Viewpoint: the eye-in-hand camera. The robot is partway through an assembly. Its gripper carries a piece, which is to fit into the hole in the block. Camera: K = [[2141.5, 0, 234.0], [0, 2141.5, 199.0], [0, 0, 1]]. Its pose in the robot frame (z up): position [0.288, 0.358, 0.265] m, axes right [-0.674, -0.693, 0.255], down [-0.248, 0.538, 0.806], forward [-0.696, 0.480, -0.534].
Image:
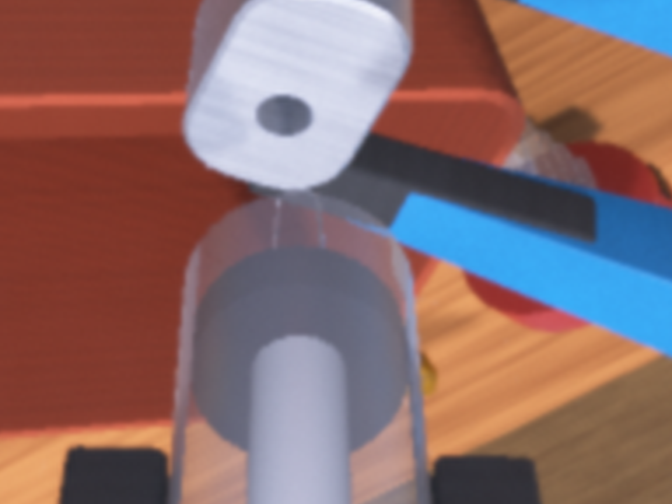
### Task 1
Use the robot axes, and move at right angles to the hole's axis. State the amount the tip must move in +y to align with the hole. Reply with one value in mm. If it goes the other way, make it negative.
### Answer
0.6
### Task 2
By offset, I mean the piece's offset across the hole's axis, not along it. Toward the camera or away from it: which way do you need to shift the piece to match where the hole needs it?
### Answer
Toward
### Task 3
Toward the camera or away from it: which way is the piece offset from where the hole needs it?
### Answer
Away
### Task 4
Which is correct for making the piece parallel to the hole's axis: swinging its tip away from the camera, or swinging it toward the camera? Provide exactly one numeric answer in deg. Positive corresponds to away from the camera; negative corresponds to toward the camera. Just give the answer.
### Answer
-17.4
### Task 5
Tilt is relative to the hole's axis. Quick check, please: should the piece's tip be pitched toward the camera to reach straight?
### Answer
Yes
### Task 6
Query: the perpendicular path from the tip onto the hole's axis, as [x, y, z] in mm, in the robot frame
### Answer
[2.0, 0.6, -0.8]
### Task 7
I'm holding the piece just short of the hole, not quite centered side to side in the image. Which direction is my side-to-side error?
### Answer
Rightward.
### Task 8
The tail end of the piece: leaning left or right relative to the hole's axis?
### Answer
right
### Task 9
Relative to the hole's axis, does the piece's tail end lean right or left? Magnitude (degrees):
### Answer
right, 2.1 deg
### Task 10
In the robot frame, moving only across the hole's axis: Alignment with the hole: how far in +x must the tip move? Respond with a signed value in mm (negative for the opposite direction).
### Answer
2.0
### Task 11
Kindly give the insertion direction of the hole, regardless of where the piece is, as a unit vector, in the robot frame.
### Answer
[-0.34, -0.12, -0.93]
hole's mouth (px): (284, 115)
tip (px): (298, 205)
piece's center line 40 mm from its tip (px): (298, 462)
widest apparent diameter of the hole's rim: 59 px
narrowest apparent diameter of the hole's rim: 41 px
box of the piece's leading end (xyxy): [276, 187, 319, 224]
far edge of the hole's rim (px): (282, 136)
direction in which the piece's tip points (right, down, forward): [0.02, -0.50, 0.87]
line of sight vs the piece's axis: 30.2 deg
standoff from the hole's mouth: 10.8 mm
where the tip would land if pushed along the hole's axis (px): (304, 124)
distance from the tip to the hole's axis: 2.2 mm
